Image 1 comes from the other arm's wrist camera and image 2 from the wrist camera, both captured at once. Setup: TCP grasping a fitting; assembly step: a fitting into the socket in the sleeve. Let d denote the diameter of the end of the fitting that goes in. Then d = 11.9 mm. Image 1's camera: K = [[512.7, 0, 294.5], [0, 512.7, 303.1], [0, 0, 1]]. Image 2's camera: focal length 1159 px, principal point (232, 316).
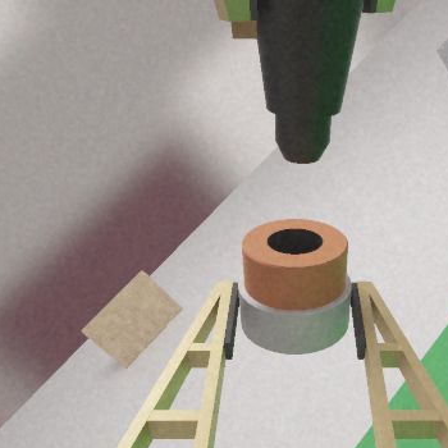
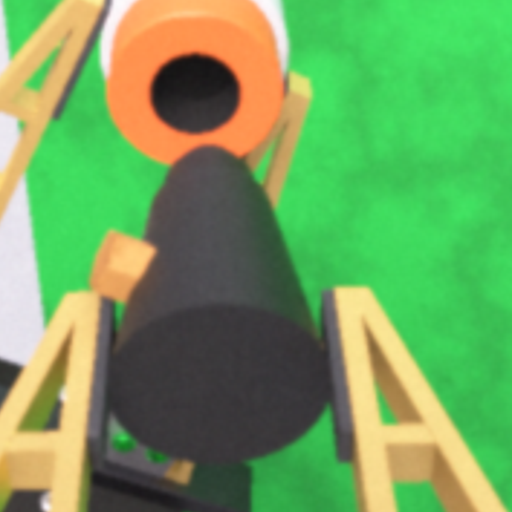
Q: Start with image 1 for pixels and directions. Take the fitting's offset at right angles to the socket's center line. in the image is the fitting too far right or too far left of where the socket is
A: too far right
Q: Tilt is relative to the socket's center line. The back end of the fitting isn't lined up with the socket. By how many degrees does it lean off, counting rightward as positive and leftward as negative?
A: +2°
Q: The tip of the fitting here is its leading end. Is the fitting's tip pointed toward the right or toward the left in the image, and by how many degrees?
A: Toward the left, 2°
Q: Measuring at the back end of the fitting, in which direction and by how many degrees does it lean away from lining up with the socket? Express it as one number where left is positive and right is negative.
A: -2°
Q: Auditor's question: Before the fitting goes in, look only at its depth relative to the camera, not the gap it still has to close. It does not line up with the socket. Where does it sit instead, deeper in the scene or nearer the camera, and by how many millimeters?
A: Deeper in the scene, 0.8 mm
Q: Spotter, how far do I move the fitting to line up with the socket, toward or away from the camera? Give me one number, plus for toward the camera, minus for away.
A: +0.8 mm
